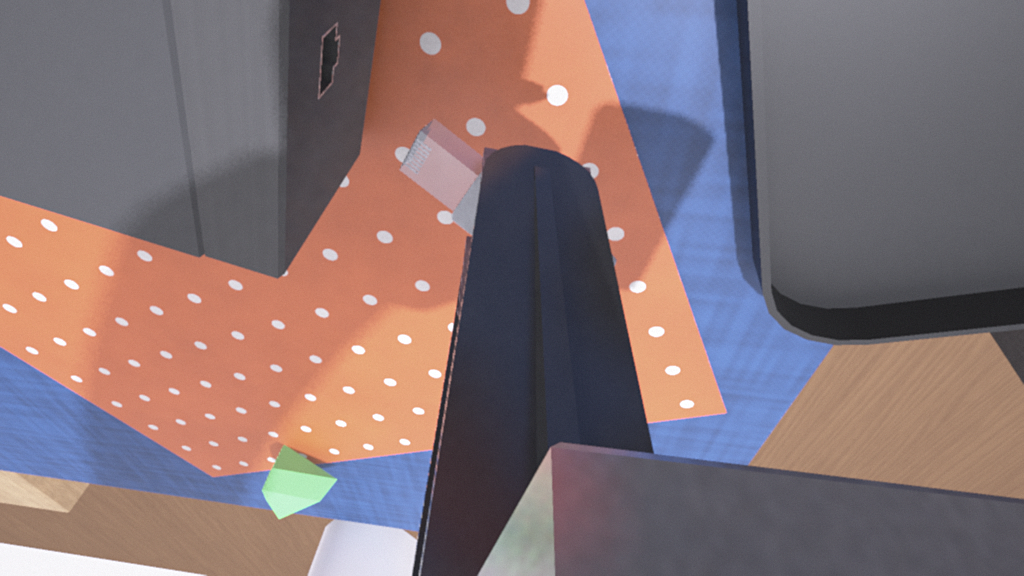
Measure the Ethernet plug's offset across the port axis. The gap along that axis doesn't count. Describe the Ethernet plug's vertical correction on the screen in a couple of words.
Move it up
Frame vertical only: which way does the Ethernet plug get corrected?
Toward the top
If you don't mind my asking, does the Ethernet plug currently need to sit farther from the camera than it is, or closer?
closer
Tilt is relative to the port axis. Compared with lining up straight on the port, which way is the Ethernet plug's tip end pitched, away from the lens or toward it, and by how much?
Away from the lens, 5°
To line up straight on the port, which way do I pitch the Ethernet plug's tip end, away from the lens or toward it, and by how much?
Toward the lens, 5°
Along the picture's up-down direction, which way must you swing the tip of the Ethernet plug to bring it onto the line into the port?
Downward
